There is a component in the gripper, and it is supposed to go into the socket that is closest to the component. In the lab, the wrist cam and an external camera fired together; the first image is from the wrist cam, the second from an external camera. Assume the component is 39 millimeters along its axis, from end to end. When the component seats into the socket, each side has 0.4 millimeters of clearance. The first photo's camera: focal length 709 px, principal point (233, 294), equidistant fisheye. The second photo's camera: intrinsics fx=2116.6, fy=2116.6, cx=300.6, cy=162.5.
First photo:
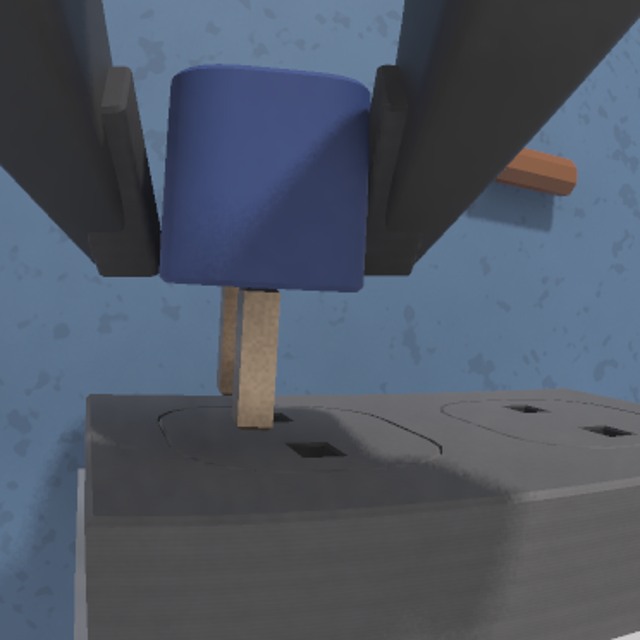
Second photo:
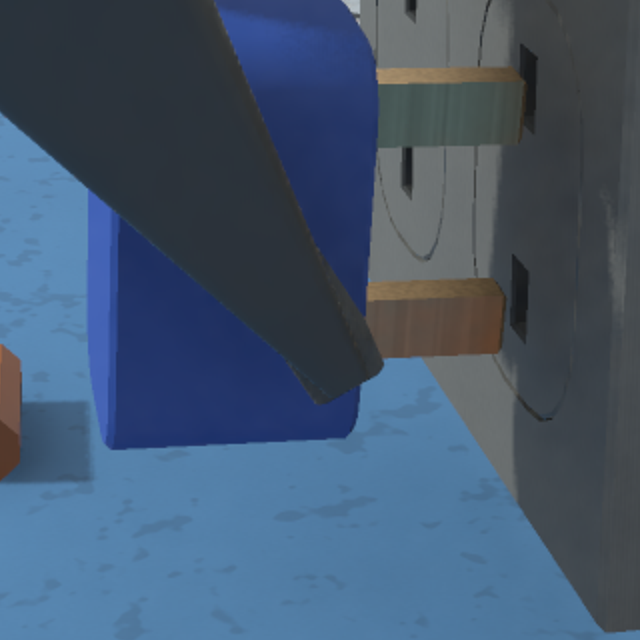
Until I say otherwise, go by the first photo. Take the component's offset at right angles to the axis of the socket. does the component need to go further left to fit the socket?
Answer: no
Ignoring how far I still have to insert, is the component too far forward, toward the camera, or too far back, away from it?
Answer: It's too far forward.
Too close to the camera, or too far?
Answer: Too close.
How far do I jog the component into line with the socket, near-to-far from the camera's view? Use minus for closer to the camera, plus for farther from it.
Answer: +2.7 mm
